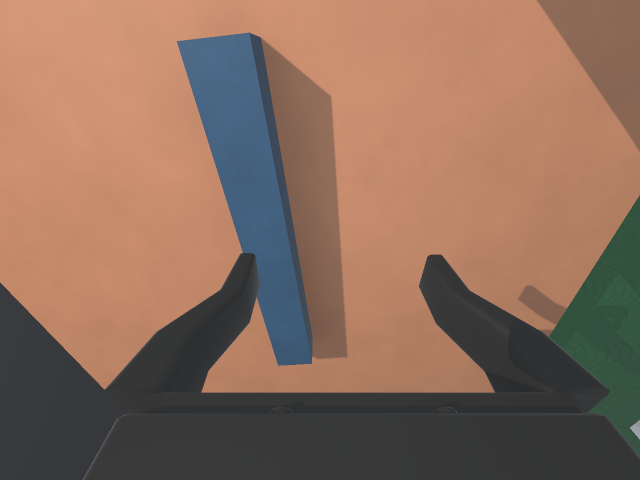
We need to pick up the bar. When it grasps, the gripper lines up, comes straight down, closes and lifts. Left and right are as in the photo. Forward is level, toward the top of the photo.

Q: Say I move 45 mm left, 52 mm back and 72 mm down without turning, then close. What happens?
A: The fingers miss it, and close on air.
